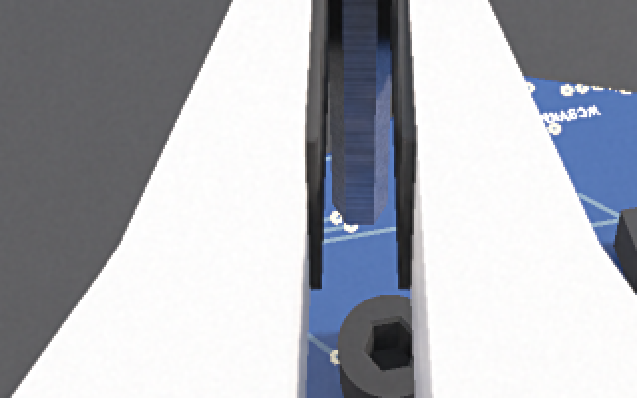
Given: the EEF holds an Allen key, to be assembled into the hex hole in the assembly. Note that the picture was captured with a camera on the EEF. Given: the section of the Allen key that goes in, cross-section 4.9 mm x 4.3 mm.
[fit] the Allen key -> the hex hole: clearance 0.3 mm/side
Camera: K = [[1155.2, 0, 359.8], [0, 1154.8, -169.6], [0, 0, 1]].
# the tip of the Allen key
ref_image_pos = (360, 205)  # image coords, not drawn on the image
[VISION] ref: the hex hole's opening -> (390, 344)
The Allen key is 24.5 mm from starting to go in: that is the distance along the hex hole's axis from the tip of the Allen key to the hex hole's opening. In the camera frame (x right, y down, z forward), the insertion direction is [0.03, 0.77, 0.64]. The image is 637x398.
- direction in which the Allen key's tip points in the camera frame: [0.00, 0.76, 0.64]
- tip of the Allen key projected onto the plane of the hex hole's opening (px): (367, 338)

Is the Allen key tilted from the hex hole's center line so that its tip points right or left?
left

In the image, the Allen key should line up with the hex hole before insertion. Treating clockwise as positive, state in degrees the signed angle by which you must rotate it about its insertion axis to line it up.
-10.3°

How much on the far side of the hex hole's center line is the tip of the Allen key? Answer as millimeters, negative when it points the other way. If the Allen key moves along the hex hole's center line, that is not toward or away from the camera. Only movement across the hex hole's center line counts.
0.7

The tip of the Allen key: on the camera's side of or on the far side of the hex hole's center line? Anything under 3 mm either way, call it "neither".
neither
